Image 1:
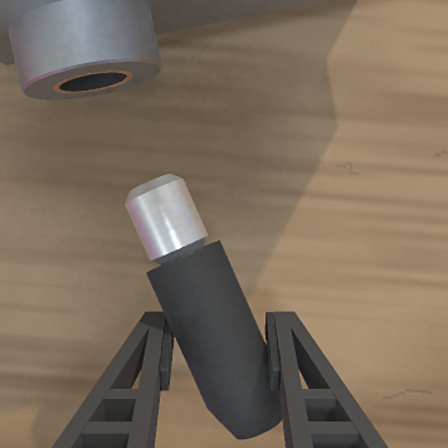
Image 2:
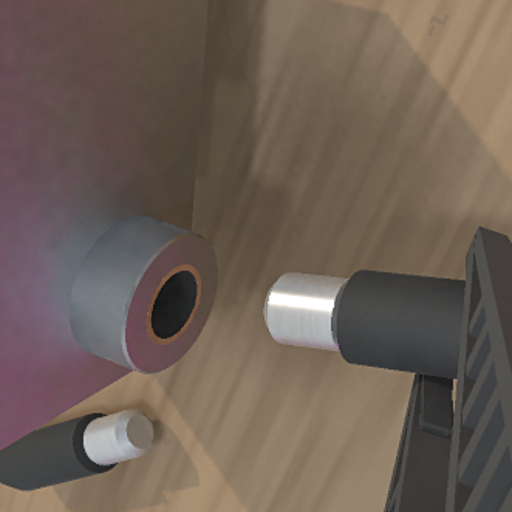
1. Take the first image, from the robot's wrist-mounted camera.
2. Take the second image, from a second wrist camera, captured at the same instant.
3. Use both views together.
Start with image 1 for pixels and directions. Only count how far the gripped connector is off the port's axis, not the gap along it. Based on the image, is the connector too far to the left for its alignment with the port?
No
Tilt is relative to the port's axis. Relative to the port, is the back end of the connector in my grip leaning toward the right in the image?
Yes
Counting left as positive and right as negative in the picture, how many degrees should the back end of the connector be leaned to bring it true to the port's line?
13°
